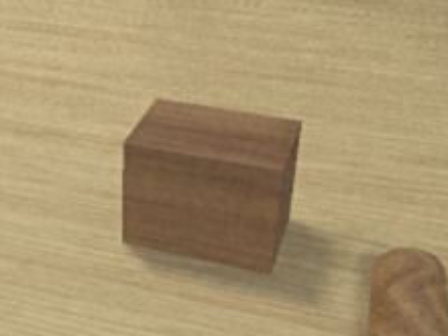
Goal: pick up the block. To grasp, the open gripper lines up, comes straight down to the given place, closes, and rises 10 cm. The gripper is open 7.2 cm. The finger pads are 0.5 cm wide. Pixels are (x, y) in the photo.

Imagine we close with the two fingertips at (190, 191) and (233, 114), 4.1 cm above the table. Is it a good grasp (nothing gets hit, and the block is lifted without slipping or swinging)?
Yes
